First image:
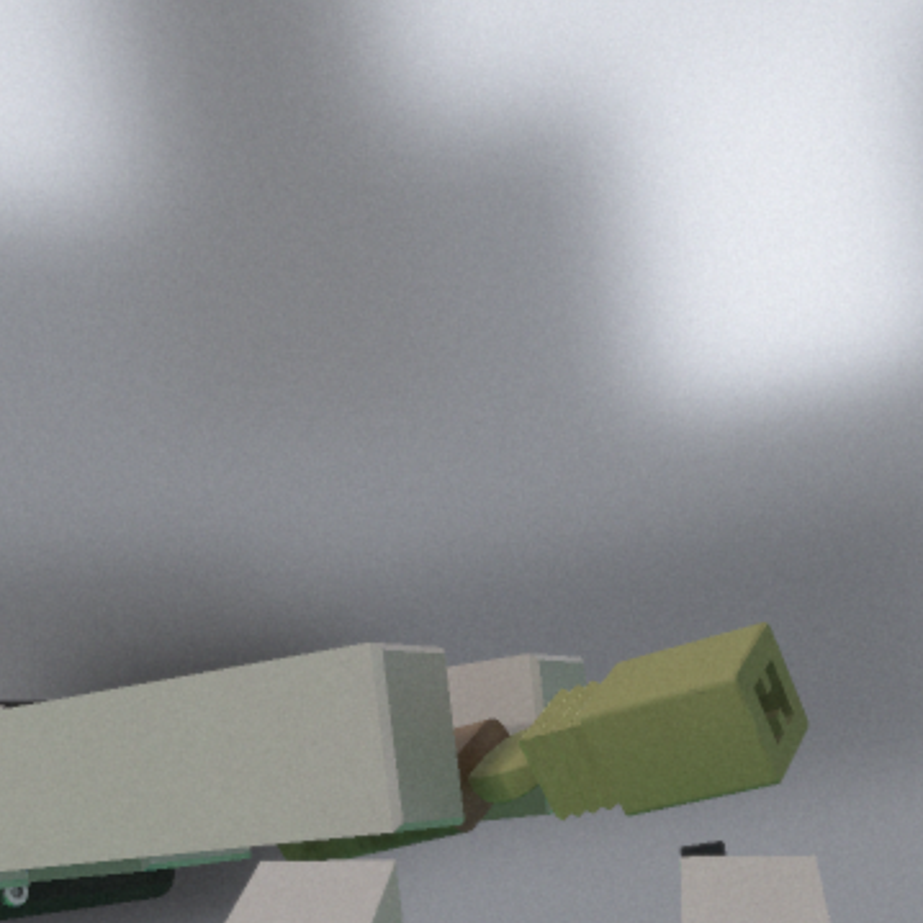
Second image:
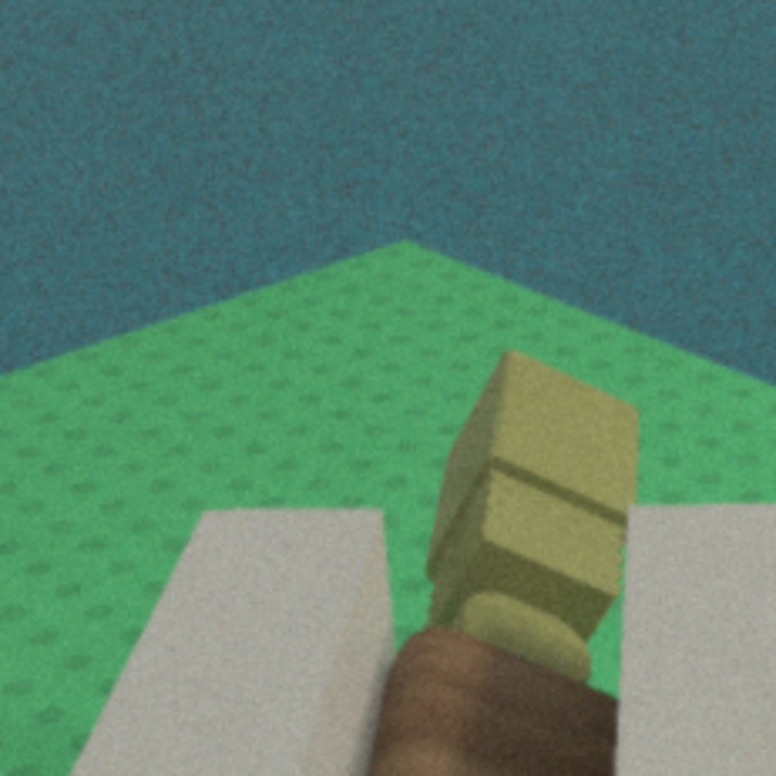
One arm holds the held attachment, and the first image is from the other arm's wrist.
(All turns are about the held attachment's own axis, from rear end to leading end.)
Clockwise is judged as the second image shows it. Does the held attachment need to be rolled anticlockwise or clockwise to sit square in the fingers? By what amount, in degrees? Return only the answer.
29.0 deg anticlockwise
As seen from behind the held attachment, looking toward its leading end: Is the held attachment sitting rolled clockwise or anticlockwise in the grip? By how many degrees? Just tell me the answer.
29.0 deg clockwise
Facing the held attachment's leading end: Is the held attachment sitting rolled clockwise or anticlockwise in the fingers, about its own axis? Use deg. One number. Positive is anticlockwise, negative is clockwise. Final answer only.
+29.0
